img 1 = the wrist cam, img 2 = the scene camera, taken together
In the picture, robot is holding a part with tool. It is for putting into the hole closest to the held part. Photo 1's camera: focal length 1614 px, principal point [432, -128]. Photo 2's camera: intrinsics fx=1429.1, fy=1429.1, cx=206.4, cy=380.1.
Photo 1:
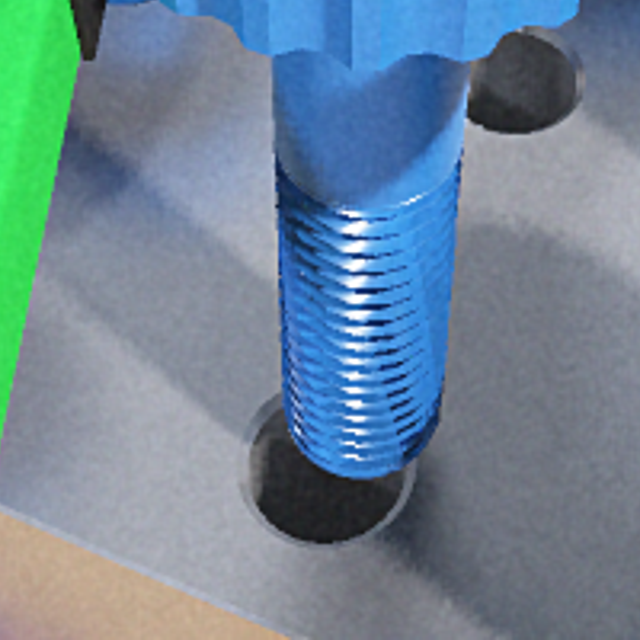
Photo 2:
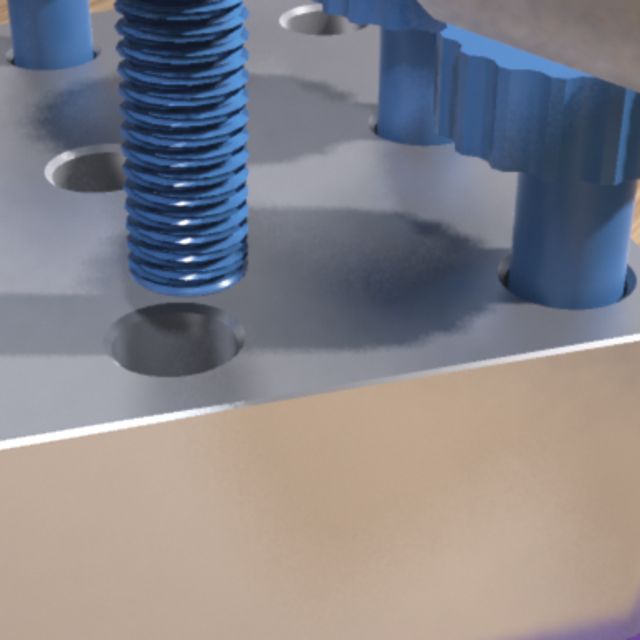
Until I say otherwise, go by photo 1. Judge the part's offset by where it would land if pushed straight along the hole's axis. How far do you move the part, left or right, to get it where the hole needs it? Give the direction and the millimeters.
4.9 mm left
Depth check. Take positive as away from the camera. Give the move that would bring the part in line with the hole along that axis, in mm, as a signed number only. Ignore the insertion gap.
-1.3
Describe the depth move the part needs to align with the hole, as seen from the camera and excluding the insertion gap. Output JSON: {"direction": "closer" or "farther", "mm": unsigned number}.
{"direction": "closer", "mm": 1.3}
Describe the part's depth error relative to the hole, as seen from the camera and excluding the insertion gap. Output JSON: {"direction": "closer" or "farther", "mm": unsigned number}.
{"direction": "farther", "mm": 1.3}
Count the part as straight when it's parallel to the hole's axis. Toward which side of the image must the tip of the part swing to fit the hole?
Right
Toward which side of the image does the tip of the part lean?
Left
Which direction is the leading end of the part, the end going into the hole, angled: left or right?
left
